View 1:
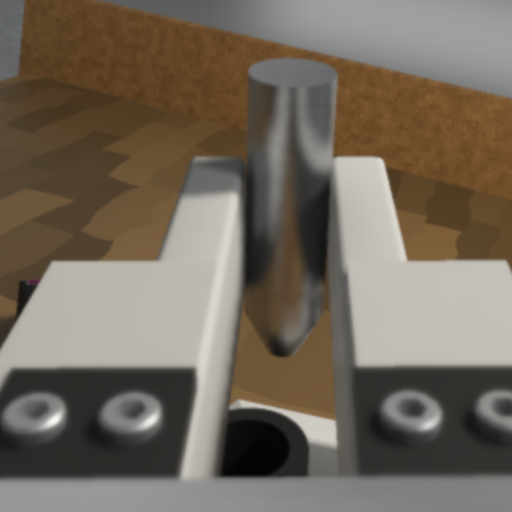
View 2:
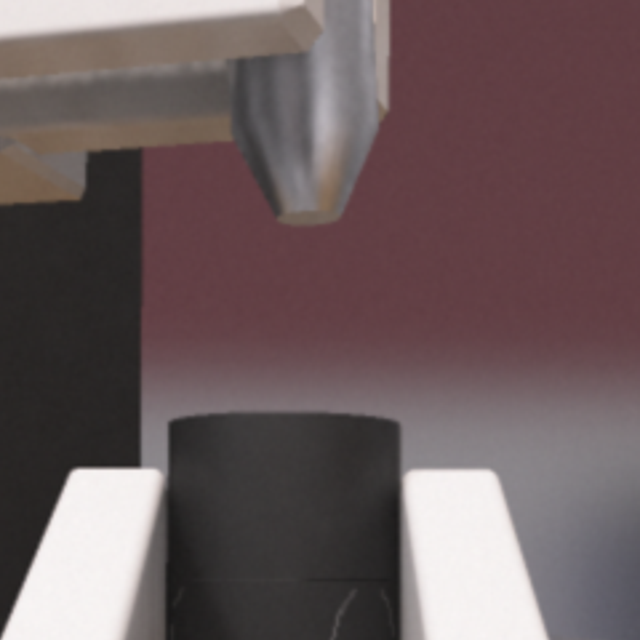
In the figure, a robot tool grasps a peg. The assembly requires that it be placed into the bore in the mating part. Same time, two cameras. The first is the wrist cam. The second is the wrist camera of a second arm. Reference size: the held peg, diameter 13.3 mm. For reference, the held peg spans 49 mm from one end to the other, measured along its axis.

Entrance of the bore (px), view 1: [246, 448]
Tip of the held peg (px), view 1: [282, 346]
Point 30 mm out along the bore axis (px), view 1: [245, 296]
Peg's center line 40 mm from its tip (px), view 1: [290, 129]
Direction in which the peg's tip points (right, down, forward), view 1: [-0.05, 0.93, 0.36]
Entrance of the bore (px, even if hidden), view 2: [284, 424]
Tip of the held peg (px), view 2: [308, 218]
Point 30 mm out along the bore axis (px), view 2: [286, 109]
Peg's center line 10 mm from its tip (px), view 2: [304, 108]
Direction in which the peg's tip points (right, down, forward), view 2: [0.04, 0.99, -0.11]
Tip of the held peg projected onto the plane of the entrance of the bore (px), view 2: [307, 416]
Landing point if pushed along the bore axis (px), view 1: [281, 432]

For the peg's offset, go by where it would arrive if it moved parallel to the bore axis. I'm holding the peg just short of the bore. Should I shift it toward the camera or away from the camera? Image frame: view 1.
I should shift it toward the camera.

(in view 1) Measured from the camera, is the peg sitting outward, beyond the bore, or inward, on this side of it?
Outward

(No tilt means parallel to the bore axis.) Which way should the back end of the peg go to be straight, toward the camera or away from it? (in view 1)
Away from the camera, by 2°.

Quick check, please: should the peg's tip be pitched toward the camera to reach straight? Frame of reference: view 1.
Yes

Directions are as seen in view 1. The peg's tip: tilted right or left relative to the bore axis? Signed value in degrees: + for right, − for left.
-1
